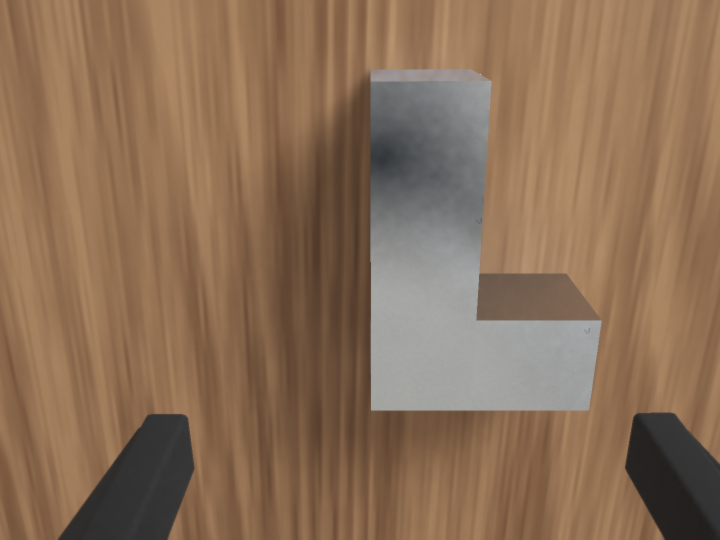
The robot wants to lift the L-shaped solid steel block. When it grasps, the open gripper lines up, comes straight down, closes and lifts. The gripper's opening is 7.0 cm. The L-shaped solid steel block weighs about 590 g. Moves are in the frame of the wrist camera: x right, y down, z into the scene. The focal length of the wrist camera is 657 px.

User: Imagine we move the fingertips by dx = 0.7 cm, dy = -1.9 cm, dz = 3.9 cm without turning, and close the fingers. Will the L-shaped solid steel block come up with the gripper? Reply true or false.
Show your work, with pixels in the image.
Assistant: Open fingertips: [266, 311] and [586, 309]
Their height above the table: 3.6 cm
Way in: clear.
Between the pads: nothing. They close 0.6 cm short of it.
Answer: false

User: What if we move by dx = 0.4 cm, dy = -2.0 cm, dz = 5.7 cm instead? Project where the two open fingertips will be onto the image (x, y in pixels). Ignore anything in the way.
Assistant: [267, 301] and [550, 299]

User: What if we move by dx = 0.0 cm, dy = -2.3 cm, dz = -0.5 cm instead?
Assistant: [186, 299] and [643, 297]

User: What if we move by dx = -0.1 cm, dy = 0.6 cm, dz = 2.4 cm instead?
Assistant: [219, 439] and [574, 439]

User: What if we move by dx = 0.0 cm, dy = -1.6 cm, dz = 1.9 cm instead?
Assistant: [217, 331] and [587, 329]
